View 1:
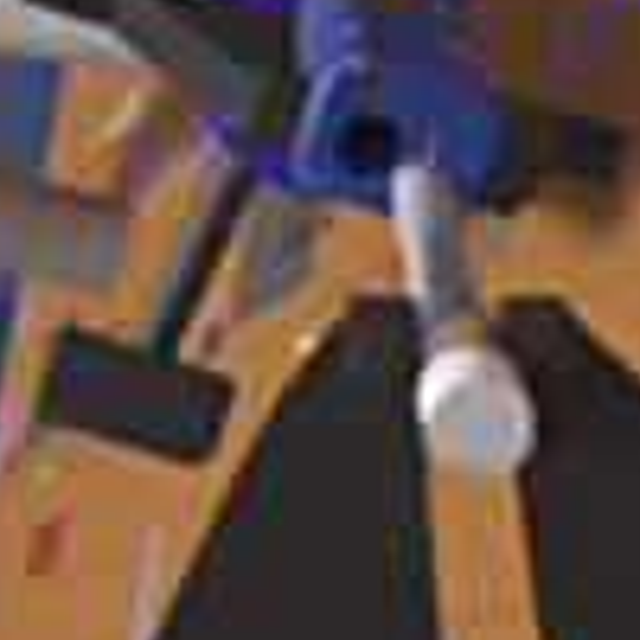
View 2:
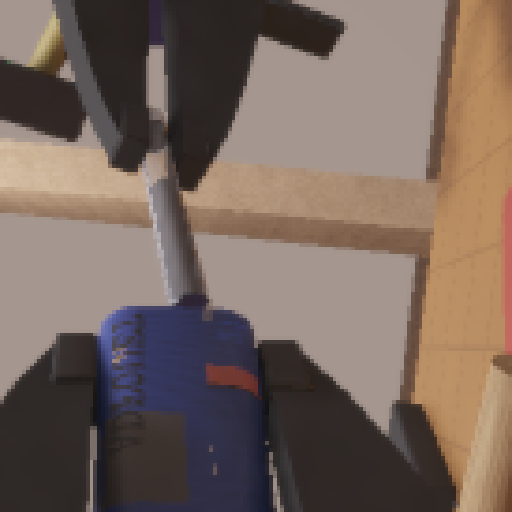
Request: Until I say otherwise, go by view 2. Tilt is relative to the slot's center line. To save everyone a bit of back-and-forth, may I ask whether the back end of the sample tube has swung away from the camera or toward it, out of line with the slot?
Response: Away

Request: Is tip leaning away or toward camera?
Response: toward

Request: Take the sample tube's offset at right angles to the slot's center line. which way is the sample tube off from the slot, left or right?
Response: right

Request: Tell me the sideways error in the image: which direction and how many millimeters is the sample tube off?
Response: Right, 7 mm

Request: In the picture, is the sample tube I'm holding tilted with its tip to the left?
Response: No
